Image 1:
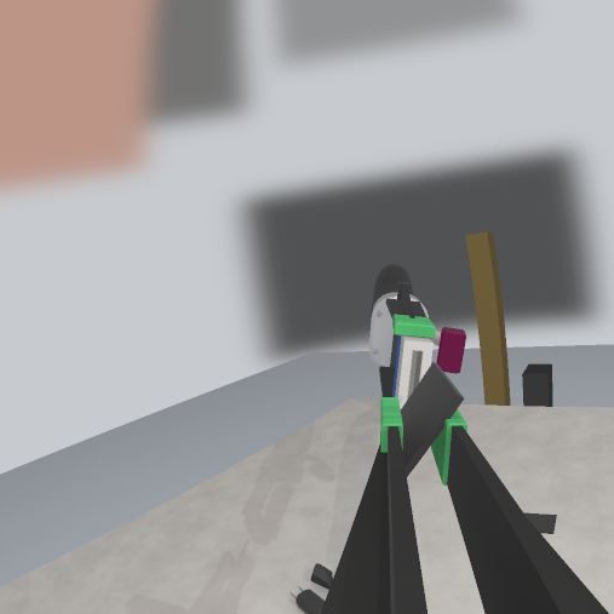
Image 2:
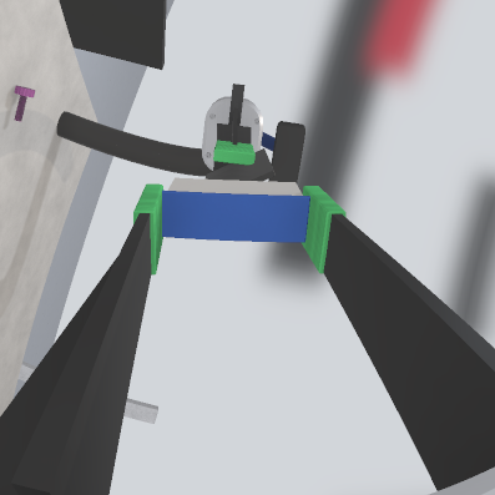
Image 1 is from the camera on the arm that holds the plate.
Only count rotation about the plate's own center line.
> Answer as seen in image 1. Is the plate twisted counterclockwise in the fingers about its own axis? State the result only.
no
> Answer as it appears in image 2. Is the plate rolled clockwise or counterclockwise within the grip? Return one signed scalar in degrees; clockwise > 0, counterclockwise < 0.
-32
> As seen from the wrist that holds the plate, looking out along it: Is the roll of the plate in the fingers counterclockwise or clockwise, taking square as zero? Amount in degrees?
32° clockwise
